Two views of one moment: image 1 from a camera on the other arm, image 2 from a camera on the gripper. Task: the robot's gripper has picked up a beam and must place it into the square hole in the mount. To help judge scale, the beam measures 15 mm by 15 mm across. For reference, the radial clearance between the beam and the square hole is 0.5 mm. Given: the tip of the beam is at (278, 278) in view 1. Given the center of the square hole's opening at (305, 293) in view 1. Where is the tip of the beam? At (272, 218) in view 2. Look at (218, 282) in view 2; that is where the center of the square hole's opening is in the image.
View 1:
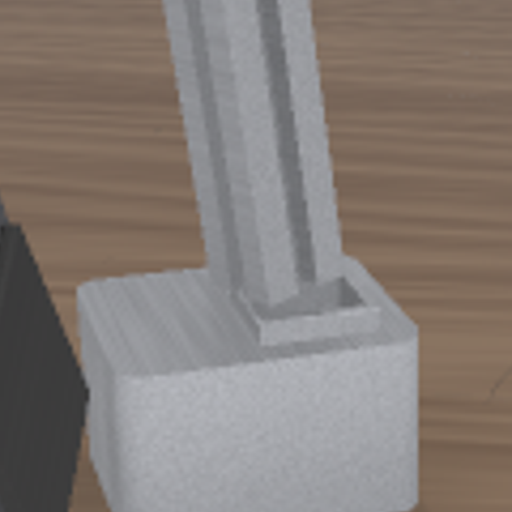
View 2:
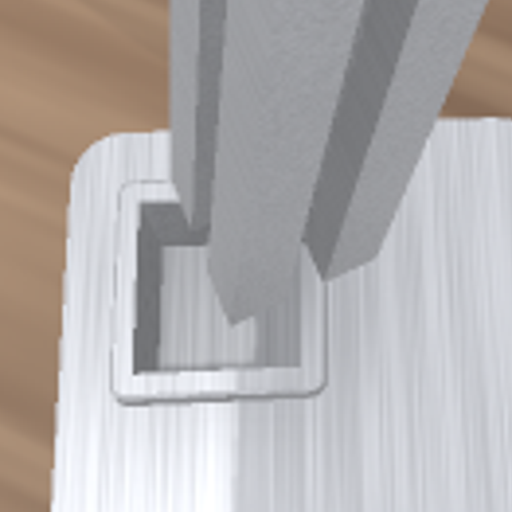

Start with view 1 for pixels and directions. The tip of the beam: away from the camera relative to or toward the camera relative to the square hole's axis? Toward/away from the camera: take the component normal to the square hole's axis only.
toward
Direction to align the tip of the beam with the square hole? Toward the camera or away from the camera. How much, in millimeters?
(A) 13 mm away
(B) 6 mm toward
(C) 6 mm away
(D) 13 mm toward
C
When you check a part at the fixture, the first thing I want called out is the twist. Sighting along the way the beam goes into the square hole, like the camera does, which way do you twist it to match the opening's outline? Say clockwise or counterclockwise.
clockwise
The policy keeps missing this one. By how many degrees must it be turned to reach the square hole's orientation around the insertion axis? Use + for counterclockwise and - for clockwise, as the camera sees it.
-23°
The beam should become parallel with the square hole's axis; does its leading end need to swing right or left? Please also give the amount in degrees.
6° left
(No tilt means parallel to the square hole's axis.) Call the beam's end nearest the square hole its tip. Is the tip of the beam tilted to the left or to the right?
The tip is tilted to the right.
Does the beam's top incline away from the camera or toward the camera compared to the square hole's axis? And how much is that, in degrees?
2° toward
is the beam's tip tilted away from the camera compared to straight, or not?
yes
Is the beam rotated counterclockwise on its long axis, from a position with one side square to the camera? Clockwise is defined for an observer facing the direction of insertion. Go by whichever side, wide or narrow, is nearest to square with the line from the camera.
yes
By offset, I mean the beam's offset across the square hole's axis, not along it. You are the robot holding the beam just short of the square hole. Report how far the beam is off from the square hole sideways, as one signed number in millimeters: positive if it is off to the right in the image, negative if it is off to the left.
-4 mm
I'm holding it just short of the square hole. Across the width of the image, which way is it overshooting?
To the left.
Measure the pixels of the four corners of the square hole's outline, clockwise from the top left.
(244, 281), (338, 270), (367, 304), (269, 316)
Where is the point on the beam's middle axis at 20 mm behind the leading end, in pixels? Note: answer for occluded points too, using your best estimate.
(260, 160)
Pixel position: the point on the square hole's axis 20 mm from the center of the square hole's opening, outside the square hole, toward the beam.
(302, 176)
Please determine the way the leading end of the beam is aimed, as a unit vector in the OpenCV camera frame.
[0.04, 0.90, 0.44]
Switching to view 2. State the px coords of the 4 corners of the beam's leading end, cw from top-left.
(170, 177), (312, 116), (376, 258), (229, 327)
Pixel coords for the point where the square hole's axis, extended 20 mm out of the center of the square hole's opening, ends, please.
(197, 235)
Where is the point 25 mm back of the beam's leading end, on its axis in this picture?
(287, 144)
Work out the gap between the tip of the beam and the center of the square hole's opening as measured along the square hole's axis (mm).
5
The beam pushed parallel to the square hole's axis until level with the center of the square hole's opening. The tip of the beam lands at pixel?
(275, 230)
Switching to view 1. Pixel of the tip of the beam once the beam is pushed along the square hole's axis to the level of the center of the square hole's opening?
(279, 307)
